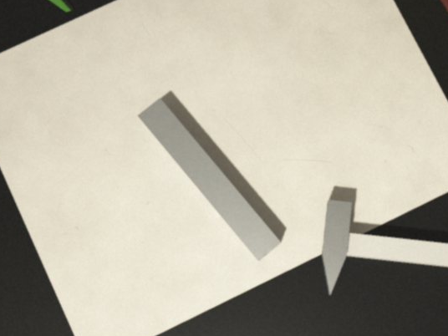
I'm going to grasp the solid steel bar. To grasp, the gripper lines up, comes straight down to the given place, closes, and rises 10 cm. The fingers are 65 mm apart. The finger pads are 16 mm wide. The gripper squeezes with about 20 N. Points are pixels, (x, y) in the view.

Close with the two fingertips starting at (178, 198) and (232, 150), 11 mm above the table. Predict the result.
It's held firmly, and lifts cleanly.
